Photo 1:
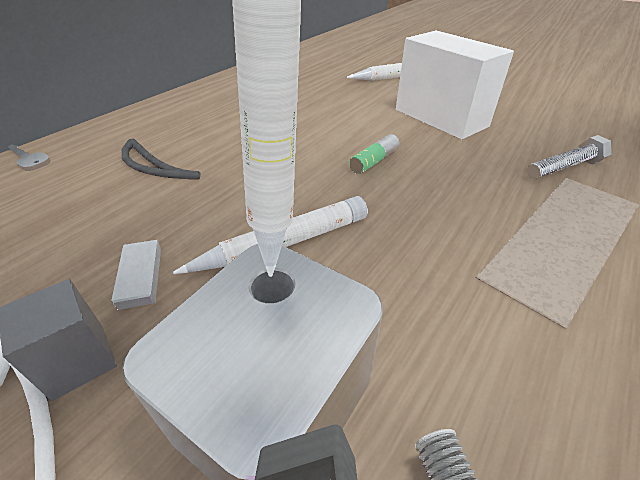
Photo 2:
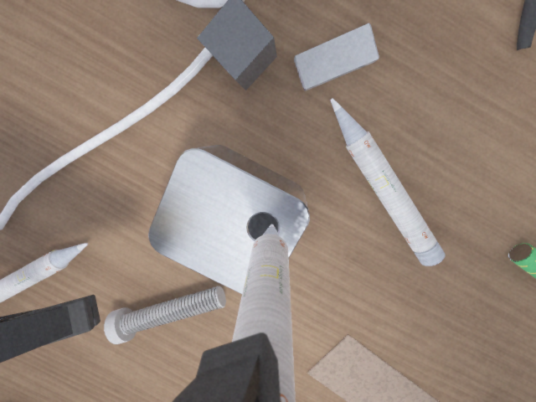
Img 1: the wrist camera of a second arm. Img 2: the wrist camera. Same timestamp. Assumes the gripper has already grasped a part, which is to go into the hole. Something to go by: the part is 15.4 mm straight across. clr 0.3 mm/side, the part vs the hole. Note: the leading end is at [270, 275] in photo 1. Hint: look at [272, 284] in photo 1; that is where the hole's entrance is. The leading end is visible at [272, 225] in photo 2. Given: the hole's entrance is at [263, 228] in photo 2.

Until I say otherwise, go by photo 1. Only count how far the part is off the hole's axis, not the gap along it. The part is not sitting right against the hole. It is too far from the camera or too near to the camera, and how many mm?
Too far from the camera, by 4.9 mm.
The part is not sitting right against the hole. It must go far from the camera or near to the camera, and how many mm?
Near to the camera, by 4.9 mm.
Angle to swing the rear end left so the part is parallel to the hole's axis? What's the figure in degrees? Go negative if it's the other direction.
4.8
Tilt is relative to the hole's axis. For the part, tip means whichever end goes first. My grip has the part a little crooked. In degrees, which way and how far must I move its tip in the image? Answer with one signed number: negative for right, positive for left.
-4.8°
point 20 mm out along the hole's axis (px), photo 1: [266, 246]
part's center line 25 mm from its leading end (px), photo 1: [269, 225]
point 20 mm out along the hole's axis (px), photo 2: [259, 241]
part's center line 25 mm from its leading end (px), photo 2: [270, 247]
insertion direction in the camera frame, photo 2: [0.09, -0.27, 0.96]
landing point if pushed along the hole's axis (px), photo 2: [272, 225]
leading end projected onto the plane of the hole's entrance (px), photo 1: [270, 275]
